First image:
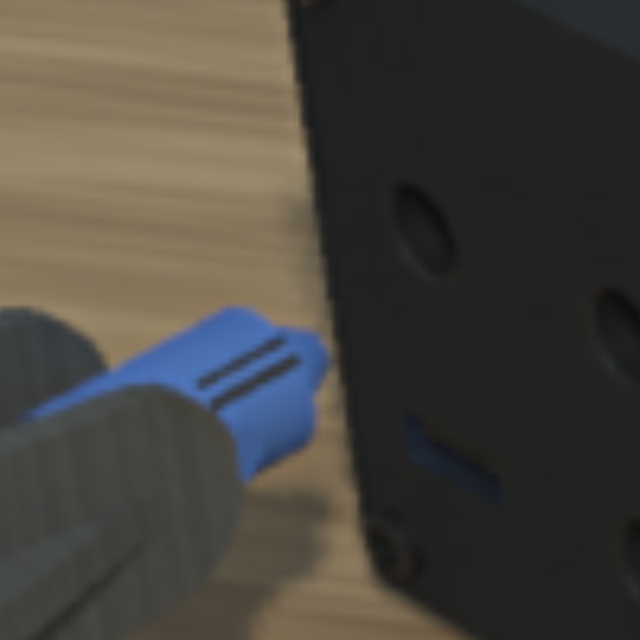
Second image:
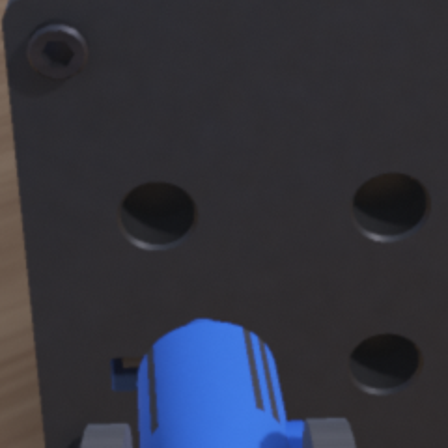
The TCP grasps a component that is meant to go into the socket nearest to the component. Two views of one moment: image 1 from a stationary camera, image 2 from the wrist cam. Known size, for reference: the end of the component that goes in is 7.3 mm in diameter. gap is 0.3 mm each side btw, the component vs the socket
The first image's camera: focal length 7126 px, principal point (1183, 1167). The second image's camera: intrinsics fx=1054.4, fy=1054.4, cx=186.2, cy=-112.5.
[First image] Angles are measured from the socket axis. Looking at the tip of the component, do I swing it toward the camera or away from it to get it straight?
Toward

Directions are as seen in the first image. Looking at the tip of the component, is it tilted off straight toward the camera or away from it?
Away

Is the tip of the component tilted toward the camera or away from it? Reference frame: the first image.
away

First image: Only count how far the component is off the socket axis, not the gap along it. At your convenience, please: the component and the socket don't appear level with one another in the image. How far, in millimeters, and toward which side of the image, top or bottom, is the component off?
Toward the bottom, 4.5 mm

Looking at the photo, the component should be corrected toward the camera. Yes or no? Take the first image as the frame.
No

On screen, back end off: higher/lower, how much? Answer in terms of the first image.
Lower, 2°

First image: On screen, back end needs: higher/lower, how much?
Higher, 2°

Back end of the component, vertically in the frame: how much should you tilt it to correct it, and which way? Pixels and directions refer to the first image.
2°, up
